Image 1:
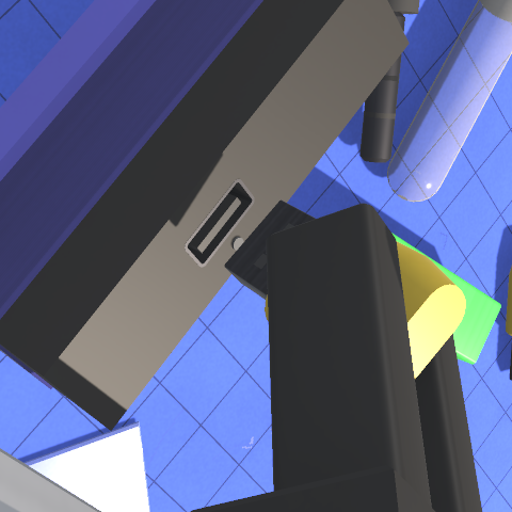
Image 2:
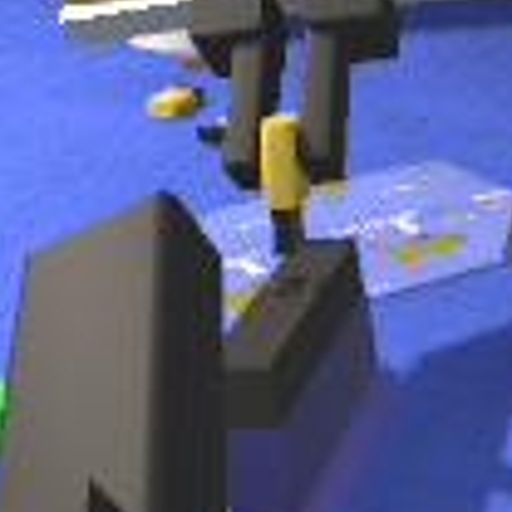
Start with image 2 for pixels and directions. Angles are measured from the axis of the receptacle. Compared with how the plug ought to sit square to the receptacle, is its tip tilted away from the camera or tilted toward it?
Toward it
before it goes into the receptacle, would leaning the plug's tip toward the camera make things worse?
yes
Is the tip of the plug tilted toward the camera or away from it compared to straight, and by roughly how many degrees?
Toward the camera, 4.6°
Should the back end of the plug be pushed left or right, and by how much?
Left, 7.3°
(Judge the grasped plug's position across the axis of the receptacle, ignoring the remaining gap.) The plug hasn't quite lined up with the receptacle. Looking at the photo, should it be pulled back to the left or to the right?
It should be pulled back to the left.
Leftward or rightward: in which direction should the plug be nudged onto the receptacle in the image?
Leftward
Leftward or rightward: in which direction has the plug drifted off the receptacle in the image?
Rightward
